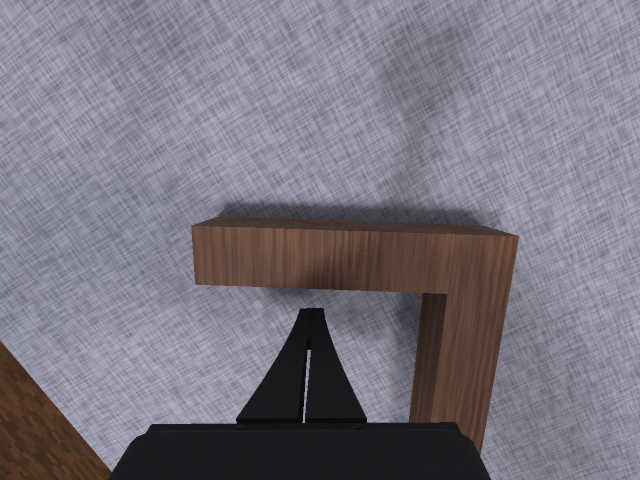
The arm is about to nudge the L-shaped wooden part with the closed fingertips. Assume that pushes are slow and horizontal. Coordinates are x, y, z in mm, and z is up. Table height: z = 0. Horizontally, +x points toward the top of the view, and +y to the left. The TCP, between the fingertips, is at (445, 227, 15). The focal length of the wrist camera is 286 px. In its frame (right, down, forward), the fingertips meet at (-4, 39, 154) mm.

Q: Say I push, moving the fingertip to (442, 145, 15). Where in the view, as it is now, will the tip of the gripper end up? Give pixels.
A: (466, 317)

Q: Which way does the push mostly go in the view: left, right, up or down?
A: right

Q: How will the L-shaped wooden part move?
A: It slides along with almost no turn.
